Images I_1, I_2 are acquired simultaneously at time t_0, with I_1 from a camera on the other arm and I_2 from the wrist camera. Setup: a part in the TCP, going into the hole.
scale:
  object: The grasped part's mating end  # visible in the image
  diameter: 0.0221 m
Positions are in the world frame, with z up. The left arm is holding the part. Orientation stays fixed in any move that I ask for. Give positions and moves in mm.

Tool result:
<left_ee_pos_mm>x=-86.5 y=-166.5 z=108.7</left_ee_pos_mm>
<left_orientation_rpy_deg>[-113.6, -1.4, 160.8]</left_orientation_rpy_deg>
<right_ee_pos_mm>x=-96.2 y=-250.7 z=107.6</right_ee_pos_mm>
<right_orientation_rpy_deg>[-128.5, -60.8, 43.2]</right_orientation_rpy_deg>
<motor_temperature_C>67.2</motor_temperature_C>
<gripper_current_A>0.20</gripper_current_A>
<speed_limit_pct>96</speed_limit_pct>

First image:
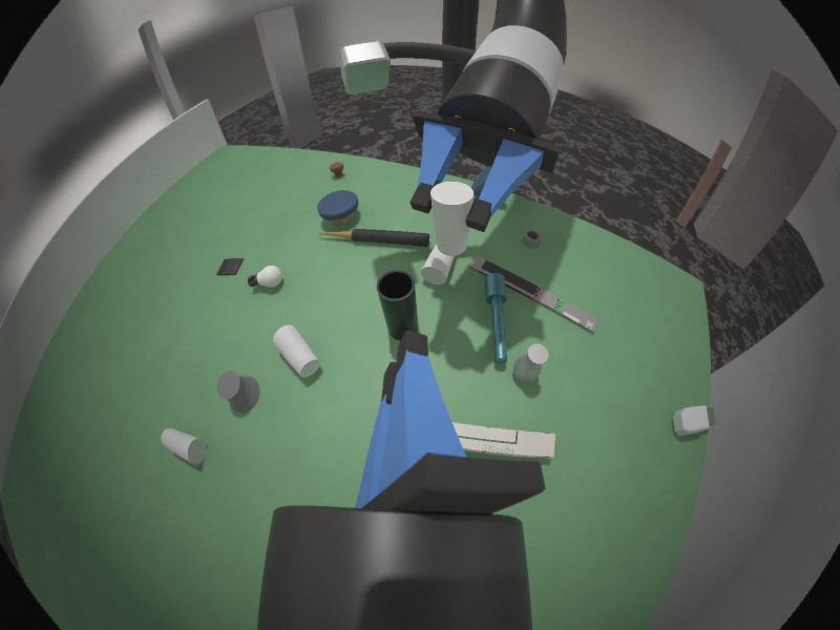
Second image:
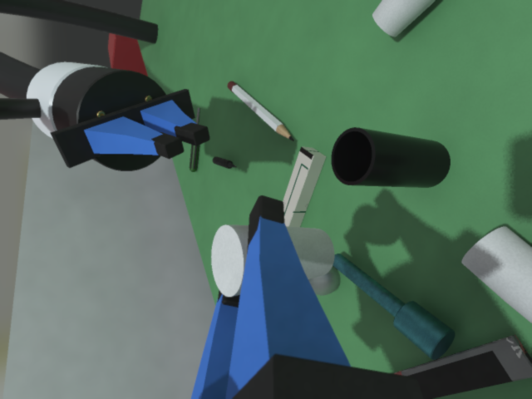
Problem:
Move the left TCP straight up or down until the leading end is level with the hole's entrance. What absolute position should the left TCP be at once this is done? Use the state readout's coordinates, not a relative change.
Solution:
x=-86.5 y=-166.5 z=87.1

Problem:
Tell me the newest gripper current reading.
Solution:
0.20 A
